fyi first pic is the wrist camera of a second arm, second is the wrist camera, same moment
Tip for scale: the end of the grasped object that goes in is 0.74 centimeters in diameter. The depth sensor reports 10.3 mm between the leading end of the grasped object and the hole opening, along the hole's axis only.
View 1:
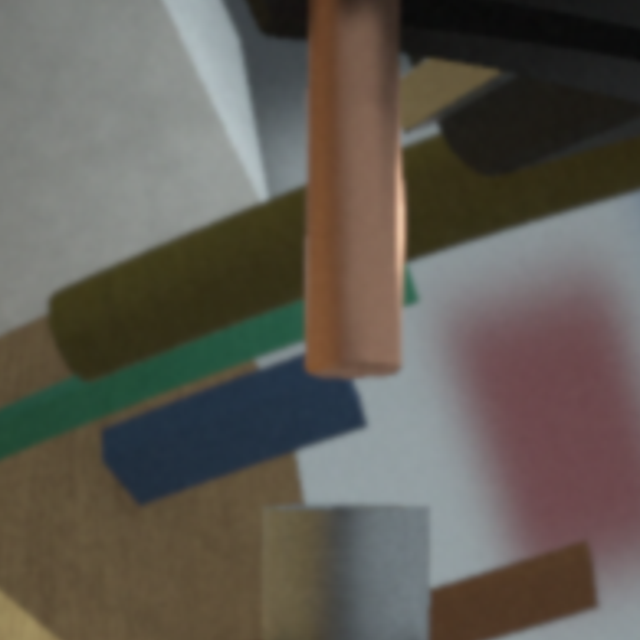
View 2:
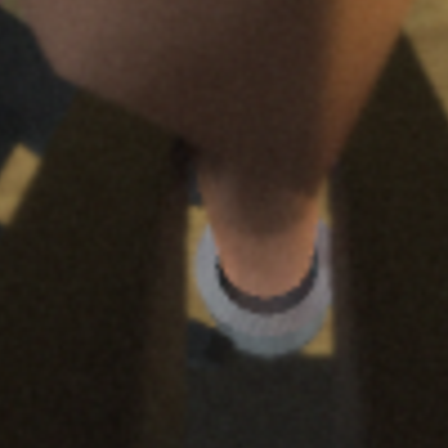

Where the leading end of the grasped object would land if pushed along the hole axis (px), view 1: [353, 506]

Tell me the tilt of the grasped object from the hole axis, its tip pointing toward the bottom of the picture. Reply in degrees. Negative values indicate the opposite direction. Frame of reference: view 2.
0
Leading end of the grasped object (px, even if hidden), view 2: [266, 252]
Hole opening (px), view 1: [346, 506]
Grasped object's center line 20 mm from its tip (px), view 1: [353, 132]
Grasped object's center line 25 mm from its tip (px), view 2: [261, 180]
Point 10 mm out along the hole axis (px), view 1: [346, 376]
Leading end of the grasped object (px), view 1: [353, 373]
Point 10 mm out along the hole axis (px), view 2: [266, 245]
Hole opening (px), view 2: [267, 265]
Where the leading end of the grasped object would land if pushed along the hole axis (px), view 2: [267, 272]
